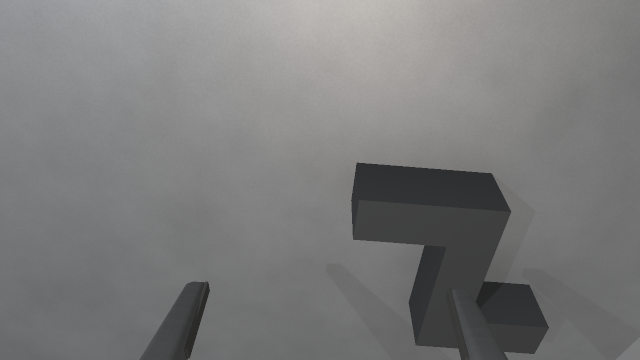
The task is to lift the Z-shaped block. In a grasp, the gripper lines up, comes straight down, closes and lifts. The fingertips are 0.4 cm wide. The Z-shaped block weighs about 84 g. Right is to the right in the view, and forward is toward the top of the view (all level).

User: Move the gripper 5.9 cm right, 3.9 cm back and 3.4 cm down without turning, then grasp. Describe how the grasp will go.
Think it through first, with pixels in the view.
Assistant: Open fingertips: [372, 290] and [552, 295]
Their height above the table: 3.2 cm
Way in: clear.
Between the pads: nothing. They close 0.5 cm short of it.
Answer: The fingers miss it, and close on air.

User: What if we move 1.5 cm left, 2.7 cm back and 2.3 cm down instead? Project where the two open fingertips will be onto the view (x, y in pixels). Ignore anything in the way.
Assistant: [193, 288] and [386, 293]

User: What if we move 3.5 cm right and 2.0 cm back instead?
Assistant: [315, 327] and [537, 333]

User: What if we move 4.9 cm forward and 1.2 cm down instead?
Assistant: [195, 137] and [464, 143]

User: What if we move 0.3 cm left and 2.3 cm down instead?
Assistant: [213, 239] and [424, 244]

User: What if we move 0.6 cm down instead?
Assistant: [213, 272] and [442, 278]

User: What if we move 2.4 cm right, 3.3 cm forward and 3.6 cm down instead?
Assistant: [288, 146] and [510, 150]

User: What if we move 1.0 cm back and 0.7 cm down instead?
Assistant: [216, 291] and [437, 297]
